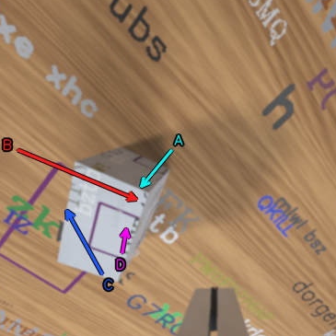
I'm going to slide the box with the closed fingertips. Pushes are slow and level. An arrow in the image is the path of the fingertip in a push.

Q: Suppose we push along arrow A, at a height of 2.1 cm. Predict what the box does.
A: It slides along with almost no turn.
